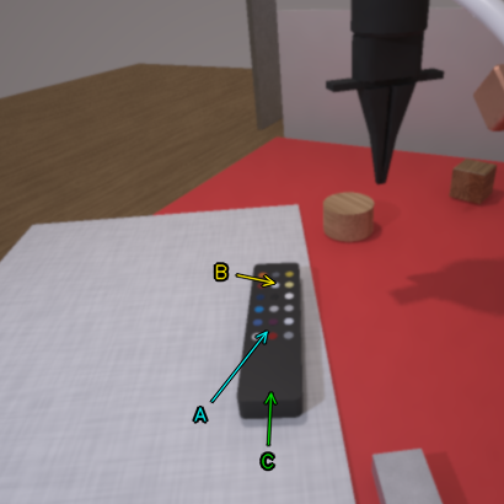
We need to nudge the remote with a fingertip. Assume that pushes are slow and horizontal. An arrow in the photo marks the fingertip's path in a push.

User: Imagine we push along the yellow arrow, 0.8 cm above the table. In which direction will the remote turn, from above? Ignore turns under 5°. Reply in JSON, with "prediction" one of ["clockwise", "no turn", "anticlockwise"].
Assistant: {"prediction": "clockwise"}
